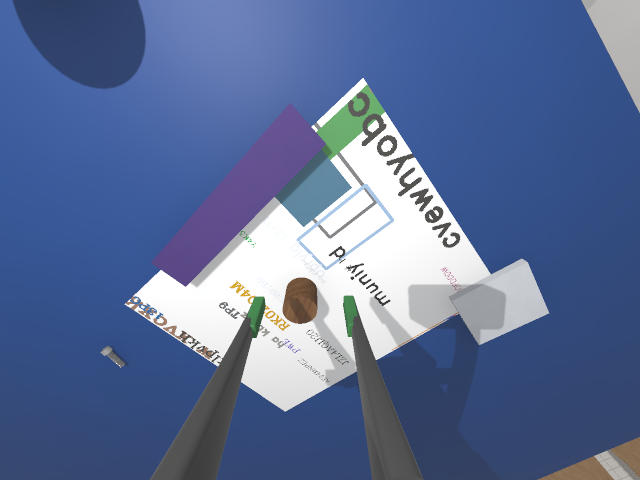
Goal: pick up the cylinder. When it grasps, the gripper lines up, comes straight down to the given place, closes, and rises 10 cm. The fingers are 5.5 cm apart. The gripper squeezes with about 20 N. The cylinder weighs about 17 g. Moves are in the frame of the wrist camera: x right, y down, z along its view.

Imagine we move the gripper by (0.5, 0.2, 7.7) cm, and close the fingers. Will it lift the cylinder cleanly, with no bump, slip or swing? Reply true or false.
false

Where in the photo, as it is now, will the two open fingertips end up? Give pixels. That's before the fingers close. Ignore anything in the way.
(287, 284) and (341, 283)
